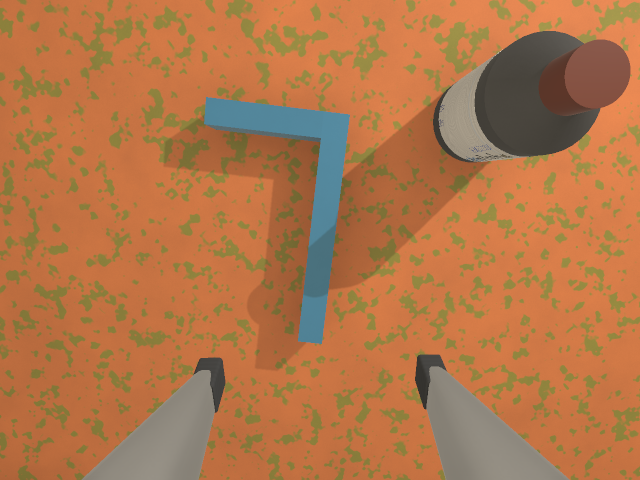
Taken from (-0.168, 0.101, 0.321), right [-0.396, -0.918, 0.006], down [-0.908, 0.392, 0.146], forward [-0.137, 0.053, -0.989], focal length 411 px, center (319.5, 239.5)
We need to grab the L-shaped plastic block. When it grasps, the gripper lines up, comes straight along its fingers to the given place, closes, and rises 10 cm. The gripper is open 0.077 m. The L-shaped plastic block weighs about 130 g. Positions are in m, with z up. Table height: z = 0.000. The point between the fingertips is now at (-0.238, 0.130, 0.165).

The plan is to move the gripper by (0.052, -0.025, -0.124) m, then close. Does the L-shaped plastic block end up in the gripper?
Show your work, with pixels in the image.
Open fingertips: (266, 205) and (379, 204)
Their height above the table: 0.040 m
Way in: clear.
Between the pads: nothing. They close 0.007 m short of it.
Answer: No
